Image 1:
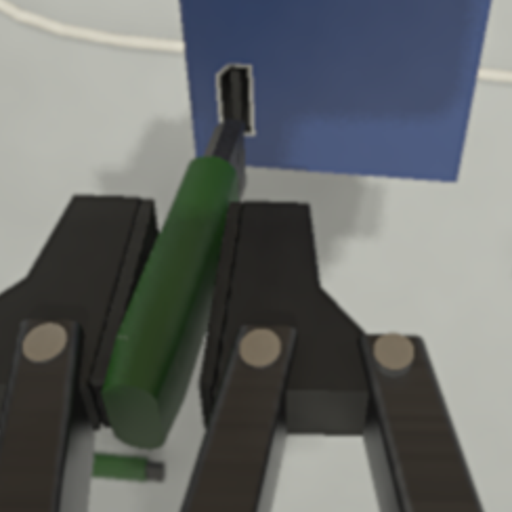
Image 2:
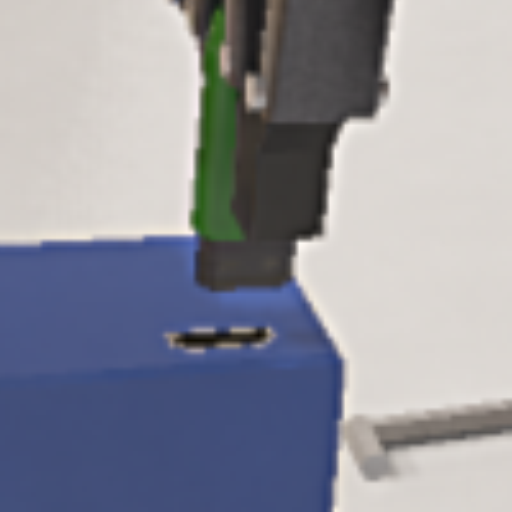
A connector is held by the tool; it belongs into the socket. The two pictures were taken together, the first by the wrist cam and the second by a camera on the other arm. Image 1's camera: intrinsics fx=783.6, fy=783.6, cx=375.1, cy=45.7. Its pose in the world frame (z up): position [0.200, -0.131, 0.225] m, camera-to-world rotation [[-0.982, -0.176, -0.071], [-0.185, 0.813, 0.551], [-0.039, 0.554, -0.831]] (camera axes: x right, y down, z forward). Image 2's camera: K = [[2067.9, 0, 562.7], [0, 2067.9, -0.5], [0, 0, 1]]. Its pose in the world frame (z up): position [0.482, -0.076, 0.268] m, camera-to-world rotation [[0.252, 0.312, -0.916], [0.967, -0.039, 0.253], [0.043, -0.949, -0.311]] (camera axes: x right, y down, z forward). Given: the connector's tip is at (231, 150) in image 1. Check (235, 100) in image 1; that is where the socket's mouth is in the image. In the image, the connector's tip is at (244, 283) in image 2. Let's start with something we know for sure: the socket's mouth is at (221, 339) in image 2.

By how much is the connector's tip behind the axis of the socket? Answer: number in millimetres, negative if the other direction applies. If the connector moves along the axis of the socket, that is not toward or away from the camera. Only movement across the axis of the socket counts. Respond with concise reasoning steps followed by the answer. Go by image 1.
Image 1: leading end at (231, 150), socket at (235, 100)
Image 2: leading end at (244, 283), socket at (221, 339)
Let g be the gap along the axis, d the offset away from image 1's camera, and s the offset to the right in image 1
s ≈ 1.4 mm
In image 1 it looks 7.7 mm out along the axis: 0.69 g + 0.73 d - 0.01 s = 7.7
In image 2 it looks 2.7 mm across the axis (right is positive): 1.0 d - 0.02 s = 2.7
Solving: g = 8.3 mm, d = 2.7 mm
So: 2.7
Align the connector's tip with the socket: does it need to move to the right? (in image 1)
No
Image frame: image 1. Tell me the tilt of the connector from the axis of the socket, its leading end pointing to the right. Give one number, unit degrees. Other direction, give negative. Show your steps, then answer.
Leading end at (231, 150)
30 mm back along its center line: (169, 320)
If it were straight, that would be at (185, 322)
The difference has a component of 16.1 px to the left
At about 8.08 px/mm, that's 16.1 / 8.08 = 2.0 mm
Its rear end leans asin(2.0 / 30) = 4° that way, so its leading end points to the right
So: 4
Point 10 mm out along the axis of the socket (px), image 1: (223, 144)
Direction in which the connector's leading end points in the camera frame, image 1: [0.11, -0.61, 0.79]
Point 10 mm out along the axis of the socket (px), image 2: (226, 275)
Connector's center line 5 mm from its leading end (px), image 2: (247, 252)
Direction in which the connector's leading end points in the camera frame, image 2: [-0.14, 0.93, 0.34]
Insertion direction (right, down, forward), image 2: [-0.11, 0.95, 0.28]
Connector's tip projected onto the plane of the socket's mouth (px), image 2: (240, 335)
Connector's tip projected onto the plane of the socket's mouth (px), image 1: (240, 114)
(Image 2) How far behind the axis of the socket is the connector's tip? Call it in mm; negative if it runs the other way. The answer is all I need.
1.5
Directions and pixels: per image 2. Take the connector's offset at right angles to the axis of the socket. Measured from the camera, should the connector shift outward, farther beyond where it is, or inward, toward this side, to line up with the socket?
Inward
